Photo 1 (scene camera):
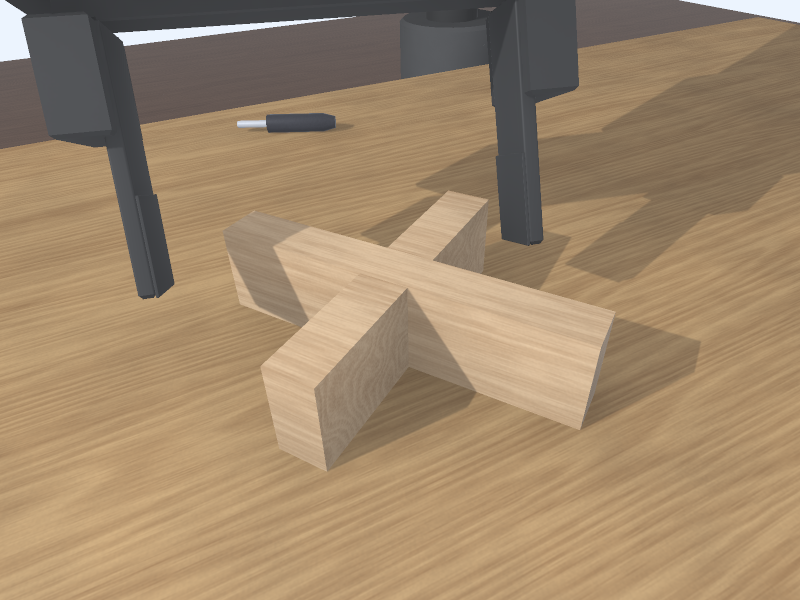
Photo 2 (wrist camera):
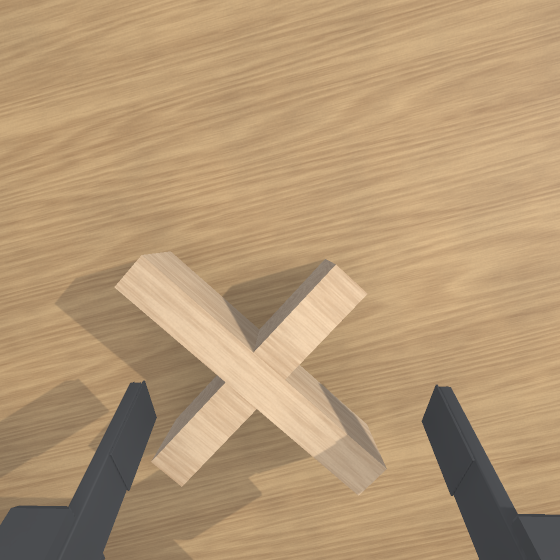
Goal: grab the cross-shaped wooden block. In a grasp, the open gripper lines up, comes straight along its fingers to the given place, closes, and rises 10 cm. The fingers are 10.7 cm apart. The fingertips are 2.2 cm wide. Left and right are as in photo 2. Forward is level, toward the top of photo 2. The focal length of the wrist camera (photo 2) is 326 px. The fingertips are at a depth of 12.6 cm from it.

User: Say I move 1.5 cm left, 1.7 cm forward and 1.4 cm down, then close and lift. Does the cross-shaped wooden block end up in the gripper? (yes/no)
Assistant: yes
